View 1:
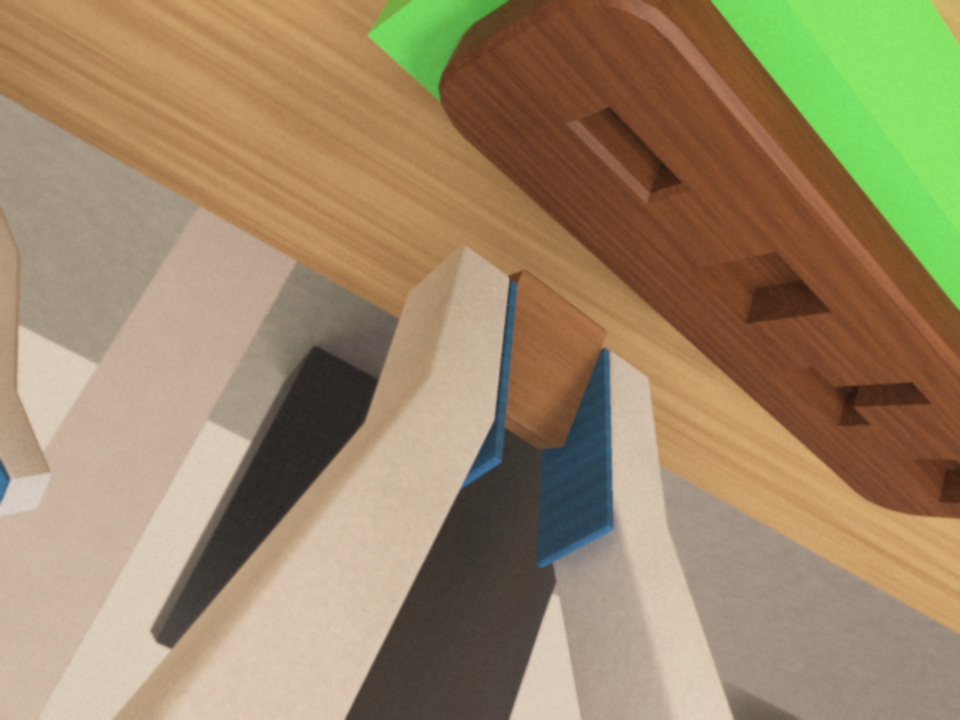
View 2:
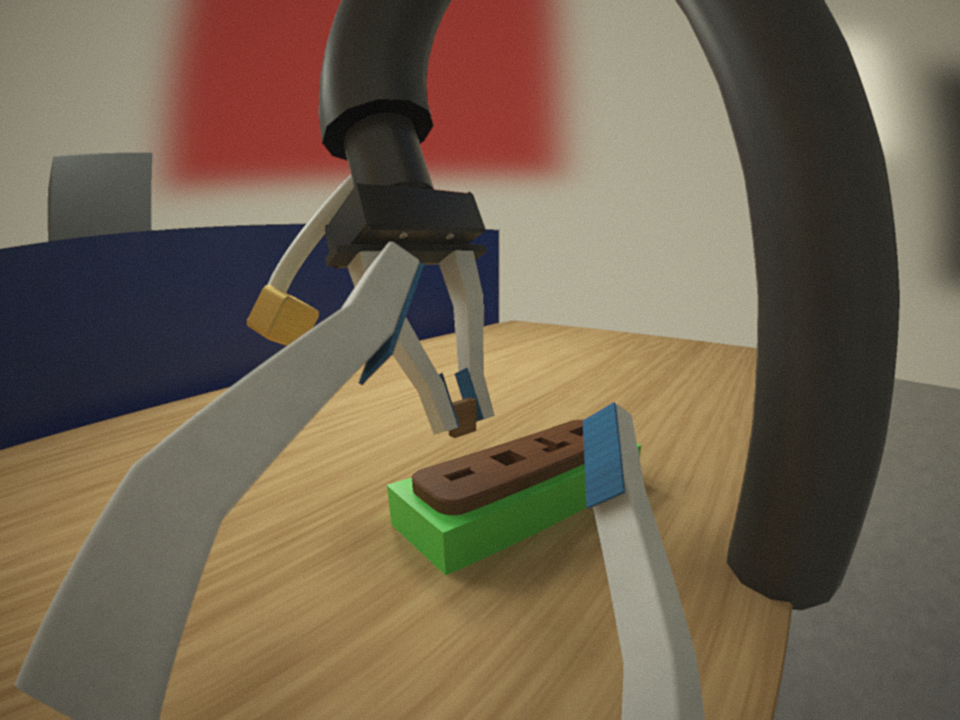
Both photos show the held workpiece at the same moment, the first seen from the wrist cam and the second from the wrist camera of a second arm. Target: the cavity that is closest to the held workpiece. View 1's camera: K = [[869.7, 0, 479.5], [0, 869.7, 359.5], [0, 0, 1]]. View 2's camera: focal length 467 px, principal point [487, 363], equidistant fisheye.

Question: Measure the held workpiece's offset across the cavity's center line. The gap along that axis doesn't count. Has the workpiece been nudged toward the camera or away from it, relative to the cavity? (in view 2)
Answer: Toward it
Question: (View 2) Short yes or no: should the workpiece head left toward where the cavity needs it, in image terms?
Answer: Yes
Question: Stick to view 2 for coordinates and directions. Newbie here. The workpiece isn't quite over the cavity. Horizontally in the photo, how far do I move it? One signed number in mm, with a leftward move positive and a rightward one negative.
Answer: +2 mm
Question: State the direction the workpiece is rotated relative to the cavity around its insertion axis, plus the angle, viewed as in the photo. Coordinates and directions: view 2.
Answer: counterclockwise, 5°
